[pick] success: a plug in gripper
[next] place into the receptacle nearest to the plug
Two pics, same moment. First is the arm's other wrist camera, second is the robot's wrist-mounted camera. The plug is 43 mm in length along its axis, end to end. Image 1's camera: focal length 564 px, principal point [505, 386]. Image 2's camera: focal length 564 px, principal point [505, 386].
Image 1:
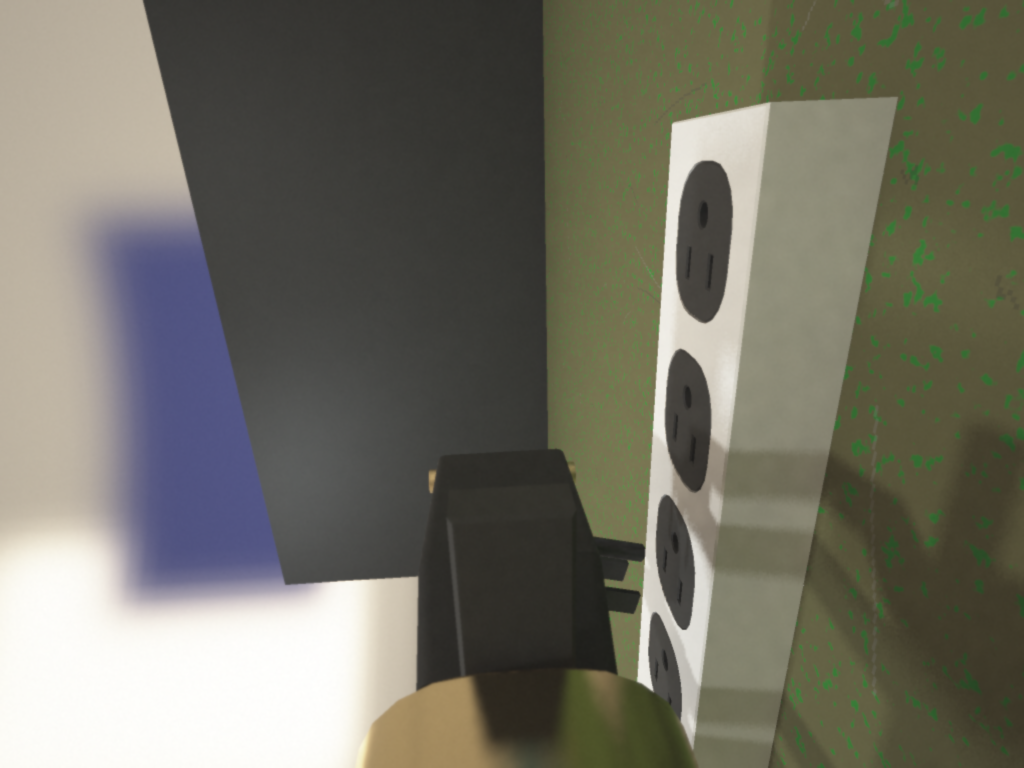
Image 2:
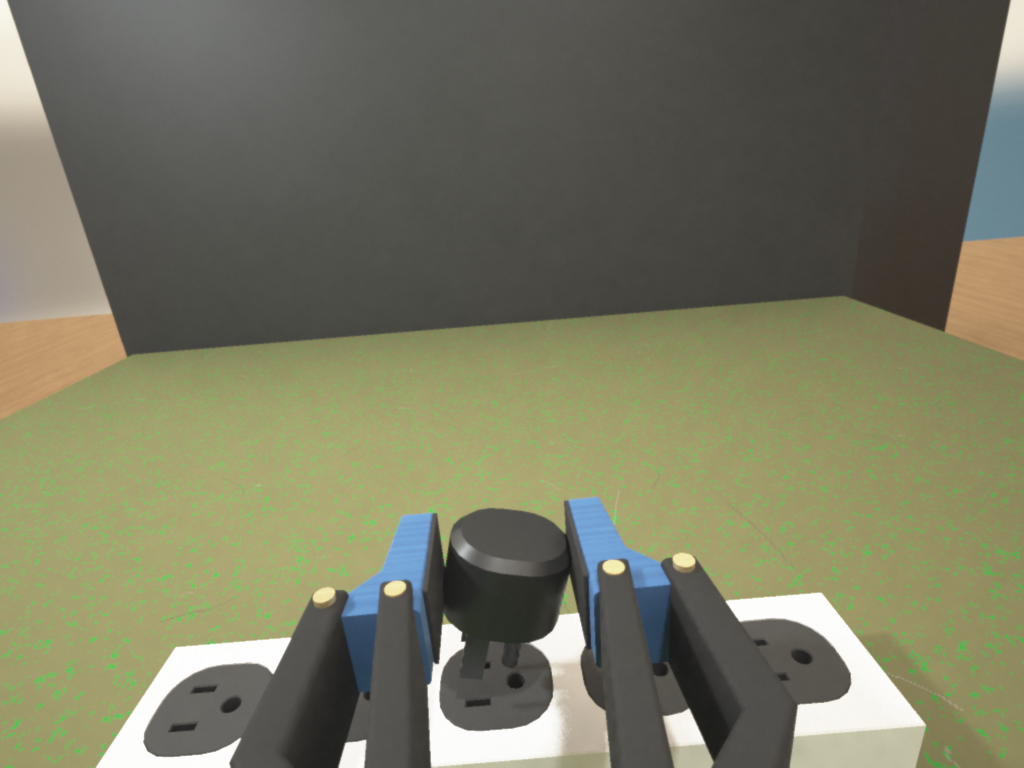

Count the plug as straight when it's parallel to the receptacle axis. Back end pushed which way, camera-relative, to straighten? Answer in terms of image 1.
Away from the camera.

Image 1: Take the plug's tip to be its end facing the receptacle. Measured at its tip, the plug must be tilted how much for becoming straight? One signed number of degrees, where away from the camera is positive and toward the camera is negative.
-9°

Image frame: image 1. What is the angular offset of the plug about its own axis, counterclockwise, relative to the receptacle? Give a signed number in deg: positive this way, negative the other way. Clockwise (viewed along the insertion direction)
+1
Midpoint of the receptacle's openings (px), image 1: [673, 560]
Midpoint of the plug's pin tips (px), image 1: [636, 571]
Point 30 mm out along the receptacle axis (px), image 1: [563, 567]
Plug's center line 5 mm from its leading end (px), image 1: [618, 568]
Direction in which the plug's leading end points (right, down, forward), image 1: [0.98, 0.17, 0.11]
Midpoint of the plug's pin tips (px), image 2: [488, 660]
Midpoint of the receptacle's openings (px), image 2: [496, 681]
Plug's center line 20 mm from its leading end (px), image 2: [499, 604]
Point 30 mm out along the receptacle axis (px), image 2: [486, 600]
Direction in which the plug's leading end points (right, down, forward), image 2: [-0.16, 0.93, 0.34]
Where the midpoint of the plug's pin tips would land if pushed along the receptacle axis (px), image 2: [492, 688]
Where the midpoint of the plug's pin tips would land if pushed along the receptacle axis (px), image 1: [675, 568]

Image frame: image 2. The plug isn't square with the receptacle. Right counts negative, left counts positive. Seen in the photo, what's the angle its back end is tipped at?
-14°

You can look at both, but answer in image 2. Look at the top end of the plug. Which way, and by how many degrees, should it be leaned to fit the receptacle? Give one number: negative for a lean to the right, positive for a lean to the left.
+14°
